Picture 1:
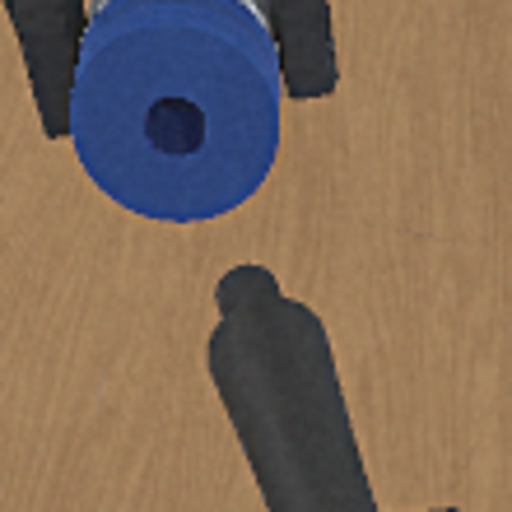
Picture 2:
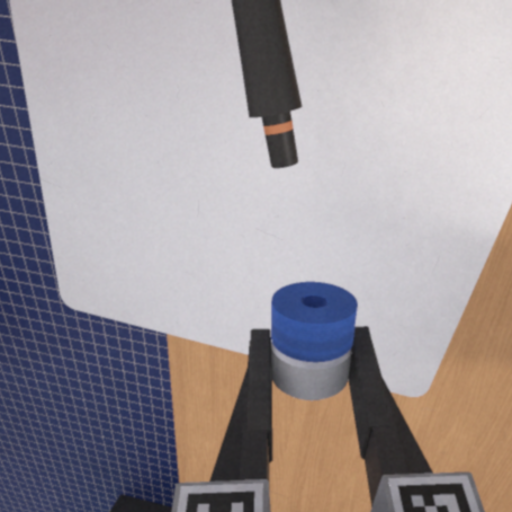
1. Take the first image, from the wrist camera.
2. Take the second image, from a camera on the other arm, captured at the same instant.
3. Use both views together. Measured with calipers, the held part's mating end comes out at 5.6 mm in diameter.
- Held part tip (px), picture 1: (246, 291)
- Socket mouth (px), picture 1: (174, 127)
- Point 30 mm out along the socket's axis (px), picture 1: (157, 295)
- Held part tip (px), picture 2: (284, 164)
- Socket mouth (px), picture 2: (314, 300)
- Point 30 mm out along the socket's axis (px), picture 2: (323, 167)
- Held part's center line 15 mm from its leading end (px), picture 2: (269, 77)
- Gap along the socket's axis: 30.2 mm
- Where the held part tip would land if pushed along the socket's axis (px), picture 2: (282, 299)
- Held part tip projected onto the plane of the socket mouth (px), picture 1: (253, 123)
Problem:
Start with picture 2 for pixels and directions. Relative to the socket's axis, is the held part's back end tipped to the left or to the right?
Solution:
Left
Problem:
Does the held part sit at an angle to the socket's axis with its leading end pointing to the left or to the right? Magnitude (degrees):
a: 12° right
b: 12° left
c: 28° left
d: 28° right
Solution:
a
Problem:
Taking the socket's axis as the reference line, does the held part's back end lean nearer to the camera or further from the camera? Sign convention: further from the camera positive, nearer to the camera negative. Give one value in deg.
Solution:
0
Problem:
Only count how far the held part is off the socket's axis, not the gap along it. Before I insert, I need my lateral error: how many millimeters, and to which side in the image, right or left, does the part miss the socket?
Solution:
7.7 mm, left
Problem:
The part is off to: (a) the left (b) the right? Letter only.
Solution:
a
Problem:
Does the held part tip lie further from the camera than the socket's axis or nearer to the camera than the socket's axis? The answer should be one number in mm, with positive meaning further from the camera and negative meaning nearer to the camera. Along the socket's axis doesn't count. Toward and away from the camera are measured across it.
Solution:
0.1
